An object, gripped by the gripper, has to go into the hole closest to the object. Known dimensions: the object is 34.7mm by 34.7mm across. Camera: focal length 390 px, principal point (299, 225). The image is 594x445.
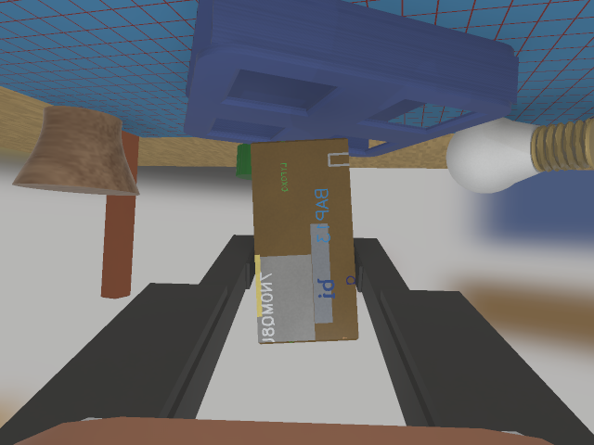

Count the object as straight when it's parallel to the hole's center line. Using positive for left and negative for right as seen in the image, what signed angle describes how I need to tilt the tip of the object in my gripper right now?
-6°
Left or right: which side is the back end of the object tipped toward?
Right
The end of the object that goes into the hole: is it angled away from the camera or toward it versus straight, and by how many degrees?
Away from the camera, 4°
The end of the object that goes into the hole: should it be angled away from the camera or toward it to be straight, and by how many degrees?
Toward the camera, 4°
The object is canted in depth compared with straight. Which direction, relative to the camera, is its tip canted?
Away from the camera
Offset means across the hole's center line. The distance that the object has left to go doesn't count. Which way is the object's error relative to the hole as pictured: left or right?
Right
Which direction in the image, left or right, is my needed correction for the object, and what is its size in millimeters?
Left, 9.5 mm
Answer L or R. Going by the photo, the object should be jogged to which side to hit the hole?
L
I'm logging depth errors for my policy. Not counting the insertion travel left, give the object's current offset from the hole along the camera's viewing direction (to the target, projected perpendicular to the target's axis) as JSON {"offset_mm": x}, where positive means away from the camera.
{"offset_mm": 4.7}
